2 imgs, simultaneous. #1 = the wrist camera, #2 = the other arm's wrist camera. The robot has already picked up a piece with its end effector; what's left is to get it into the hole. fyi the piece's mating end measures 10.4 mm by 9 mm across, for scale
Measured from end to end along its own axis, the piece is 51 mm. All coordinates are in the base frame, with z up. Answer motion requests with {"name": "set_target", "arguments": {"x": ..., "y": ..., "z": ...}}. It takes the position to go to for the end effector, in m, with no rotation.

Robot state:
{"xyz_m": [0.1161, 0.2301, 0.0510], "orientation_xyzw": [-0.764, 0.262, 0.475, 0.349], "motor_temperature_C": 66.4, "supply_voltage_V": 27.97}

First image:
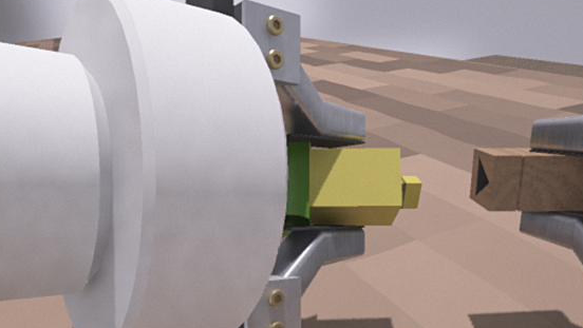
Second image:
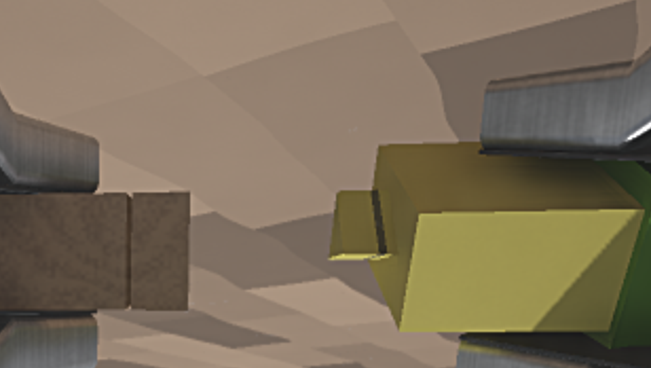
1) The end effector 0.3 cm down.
{"name": "set_target", "arguments": {"x": 0.1161, "y": 0.2301, "z": 0.0480}}
